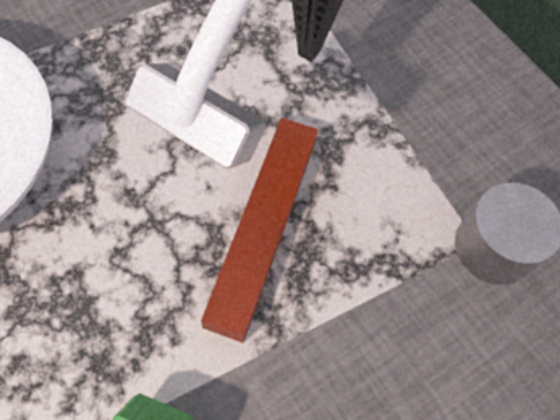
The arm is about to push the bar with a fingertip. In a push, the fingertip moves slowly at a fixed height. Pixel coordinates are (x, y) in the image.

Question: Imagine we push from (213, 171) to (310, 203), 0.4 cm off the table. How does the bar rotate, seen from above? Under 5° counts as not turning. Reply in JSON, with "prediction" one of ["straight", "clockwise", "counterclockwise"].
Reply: {"prediction": "clockwise"}
